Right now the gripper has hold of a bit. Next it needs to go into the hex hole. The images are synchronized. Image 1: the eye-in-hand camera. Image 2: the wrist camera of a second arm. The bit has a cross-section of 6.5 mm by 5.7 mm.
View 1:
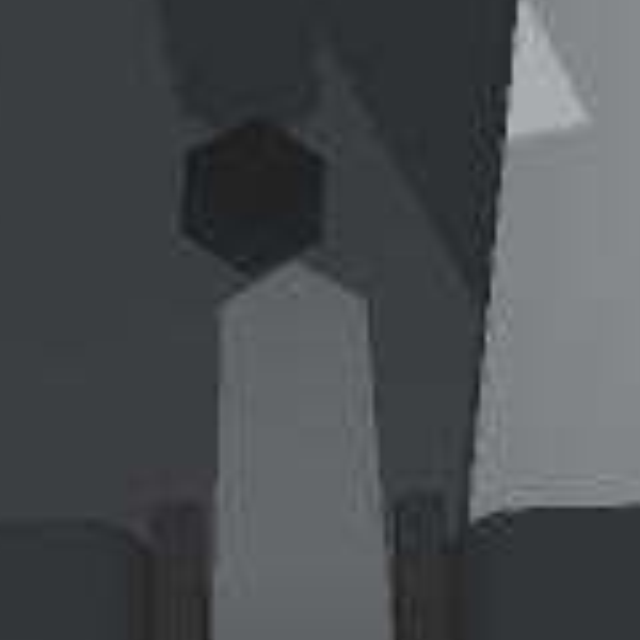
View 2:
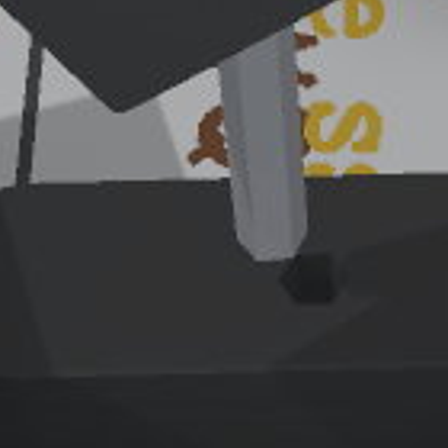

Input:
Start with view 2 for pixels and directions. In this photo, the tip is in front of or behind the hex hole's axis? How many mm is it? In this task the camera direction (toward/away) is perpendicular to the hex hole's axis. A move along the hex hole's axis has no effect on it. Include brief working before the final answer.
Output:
View 2: tip at (272, 237), hex hole at (313, 278)
View 1: tip at (294, 338), hex hole at (254, 197)
Let g be the gap along the axis, d the offset away from view 2's camera, and s the offset to the right in view 2
s ≈ -3.5 mm
In view 2 it looks 3.9 mm out along the axis: 0.61 g + 0.79 d + 0.01 s = 3.9
In view 1 it looks 1.7 mm across the axis (right is positive): -1.0 d + 0.01 s = 1.7
Solving: g = 8.7 mm, d = -1.7 mm
Final answer: in front, 1.7 mm
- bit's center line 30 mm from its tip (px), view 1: (301, 590)
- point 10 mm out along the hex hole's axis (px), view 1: (253, 261)
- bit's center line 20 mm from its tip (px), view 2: (258, 81)
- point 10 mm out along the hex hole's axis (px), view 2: (308, 210)
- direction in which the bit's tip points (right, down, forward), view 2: [0.01, 0.42, 0.91]
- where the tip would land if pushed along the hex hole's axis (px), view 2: (277, 296)
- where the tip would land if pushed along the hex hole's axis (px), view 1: (293, 280)

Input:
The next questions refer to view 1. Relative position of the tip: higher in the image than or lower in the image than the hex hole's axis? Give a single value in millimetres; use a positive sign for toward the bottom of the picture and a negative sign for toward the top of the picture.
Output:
3.5
